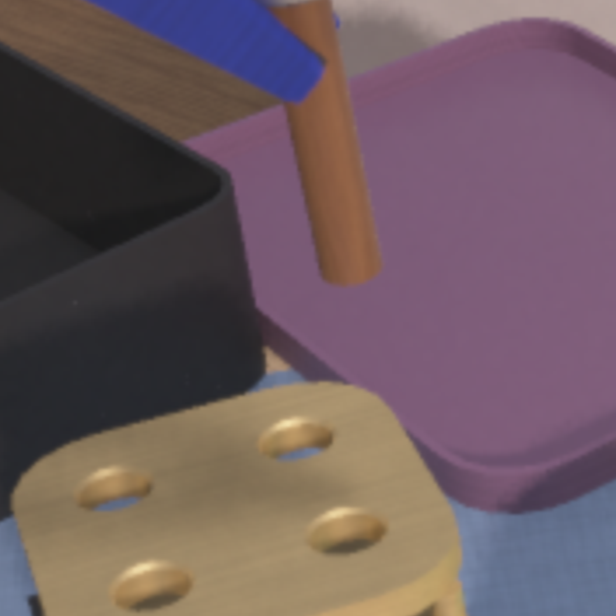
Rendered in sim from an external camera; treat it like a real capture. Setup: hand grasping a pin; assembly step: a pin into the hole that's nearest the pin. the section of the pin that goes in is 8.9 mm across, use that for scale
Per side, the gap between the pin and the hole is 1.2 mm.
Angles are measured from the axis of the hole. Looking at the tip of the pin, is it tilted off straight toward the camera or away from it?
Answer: Away

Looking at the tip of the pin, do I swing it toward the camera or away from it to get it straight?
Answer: Toward

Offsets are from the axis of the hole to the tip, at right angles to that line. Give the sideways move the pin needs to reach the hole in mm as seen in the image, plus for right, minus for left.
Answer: -7 mm
